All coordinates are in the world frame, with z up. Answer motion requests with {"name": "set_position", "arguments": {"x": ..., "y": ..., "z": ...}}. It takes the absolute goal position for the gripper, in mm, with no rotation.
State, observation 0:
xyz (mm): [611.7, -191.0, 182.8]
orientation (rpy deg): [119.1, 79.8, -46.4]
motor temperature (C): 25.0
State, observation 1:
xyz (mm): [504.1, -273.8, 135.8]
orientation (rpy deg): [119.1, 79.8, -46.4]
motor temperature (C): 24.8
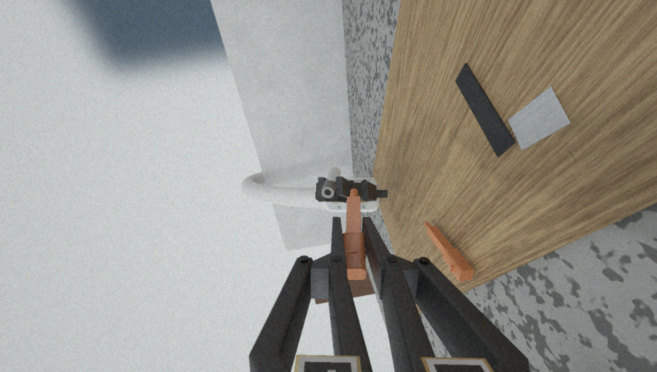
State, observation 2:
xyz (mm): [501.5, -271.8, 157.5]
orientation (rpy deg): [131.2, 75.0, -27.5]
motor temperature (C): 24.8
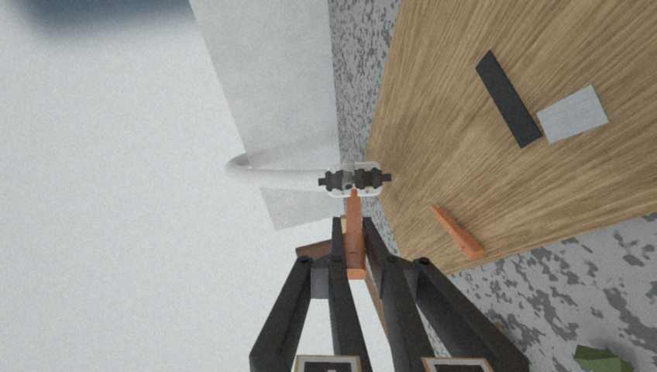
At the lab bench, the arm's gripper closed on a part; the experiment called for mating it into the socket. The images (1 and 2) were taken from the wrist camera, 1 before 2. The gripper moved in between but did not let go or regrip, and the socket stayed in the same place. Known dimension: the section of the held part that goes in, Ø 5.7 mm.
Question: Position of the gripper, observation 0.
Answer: [611.7, -191.0, 182.8]
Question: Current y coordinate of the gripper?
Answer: -271.8
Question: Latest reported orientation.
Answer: [131.2, 75.0, -27.5]
